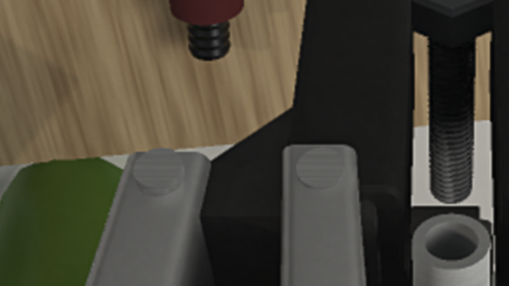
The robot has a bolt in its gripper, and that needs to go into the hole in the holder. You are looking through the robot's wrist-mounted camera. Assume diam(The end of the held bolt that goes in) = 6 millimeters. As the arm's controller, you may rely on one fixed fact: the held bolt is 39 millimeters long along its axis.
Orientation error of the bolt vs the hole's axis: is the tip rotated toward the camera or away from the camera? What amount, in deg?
11° away

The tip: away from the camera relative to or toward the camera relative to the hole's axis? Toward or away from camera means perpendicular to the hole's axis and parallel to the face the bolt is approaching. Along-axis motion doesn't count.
away

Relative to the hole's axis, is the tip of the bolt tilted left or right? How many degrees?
0°
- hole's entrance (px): [451, 241]
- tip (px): [451, 187]
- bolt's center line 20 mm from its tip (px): [451, 90]
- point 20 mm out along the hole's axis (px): [451, 126]
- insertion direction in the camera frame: [0.00, 0.86, 0.51]
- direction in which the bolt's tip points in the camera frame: [0.00, 0.74, 0.67]
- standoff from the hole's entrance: 0.65 cm
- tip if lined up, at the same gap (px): [451, 205]
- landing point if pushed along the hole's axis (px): [451, 223]
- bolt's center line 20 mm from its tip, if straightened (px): [451, 68]
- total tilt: 11°
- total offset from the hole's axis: 0.34 cm
